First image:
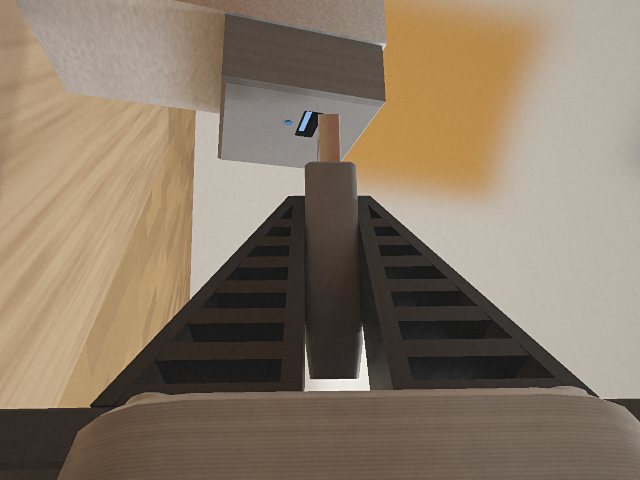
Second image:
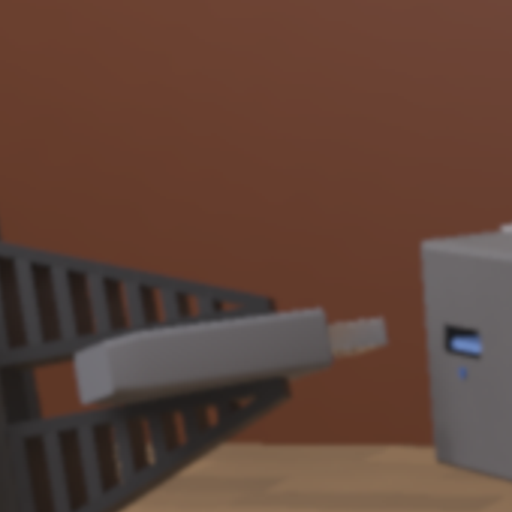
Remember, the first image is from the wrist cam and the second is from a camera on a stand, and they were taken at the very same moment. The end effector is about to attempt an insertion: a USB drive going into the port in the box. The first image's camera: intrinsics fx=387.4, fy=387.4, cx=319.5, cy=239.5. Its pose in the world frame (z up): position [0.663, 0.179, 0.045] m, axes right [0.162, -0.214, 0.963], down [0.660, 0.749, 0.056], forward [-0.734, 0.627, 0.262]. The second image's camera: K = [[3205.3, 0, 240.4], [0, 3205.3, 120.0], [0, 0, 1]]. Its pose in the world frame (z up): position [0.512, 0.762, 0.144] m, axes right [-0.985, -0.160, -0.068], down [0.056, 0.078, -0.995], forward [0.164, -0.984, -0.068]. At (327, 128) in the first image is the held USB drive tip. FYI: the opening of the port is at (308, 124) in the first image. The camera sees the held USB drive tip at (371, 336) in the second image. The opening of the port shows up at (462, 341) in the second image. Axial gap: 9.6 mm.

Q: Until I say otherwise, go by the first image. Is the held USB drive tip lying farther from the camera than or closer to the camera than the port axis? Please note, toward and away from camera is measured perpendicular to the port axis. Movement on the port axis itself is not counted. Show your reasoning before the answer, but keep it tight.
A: The first image: tip at (327, 128), port at (308, 124)
The second image: tip at (371, 336), port at (462, 341)
Let g be the gap along the axis, d the offset away from the first image's camera, and s the offset to the right in the first image
s ≈ 4.7 mm
In the first image it looks 0.8 mm out along the axis: 0.86 g + 0.52 d - 0.01 s = 0.8
In the second image it looks 15.5 mm out along the axis: 0.88 g - 0.47 d + 0.05 s = 15.5
Solving: g = 9.7 mm, d = -14.4 mm
Answer: closer
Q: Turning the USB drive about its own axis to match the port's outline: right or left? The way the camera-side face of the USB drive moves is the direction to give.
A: right
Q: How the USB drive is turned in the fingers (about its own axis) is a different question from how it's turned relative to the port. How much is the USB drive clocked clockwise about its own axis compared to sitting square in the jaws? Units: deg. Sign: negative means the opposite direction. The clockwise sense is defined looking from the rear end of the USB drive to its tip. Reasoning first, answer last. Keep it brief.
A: Across its tip, its midline runs from (317, 128) to (337, 128)
Square in the fingers, that would run from (317, 128) to (337, 128)
So it's rolled about 0°
Answer: 0
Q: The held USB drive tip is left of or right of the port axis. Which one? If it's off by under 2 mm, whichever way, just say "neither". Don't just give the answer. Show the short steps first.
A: Tip at (327, 128), port at (308, 124)
Gap along the axis ≈ 9.6 mm
Pushed straight in, it lands at (327, 91)
Its miss has a component of 19.0 px right
Scale that way ≈ 4.04 px/mm
Offset = 19.0 / 4.04 = 4.7 mm
Answer: right
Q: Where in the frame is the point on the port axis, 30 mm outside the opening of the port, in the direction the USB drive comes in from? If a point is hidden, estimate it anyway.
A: (308, 233)
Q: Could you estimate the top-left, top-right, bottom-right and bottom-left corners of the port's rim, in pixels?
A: (304, 110), (324, 113), (311, 137), (294, 135)
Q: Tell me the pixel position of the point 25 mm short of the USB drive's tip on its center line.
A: (329, 236)
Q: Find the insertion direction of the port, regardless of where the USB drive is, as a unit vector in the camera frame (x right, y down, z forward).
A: [-0.01, -0.97, 0.25]
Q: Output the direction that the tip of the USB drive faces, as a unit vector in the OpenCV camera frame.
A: [-0.01, -0.97, 0.25]
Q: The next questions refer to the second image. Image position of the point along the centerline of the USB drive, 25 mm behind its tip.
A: (241, 353)
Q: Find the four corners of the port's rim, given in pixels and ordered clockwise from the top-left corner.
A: (443, 323), (479, 330), (481, 360), (445, 352)
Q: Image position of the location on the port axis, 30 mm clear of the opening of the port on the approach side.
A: (304, 363)
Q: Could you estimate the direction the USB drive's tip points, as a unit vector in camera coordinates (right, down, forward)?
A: [0.90, -0.09, 0.42]
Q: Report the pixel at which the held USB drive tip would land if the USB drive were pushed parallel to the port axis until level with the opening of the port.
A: (419, 329)
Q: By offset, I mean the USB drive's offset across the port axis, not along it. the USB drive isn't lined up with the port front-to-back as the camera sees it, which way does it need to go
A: forward, toward the camera
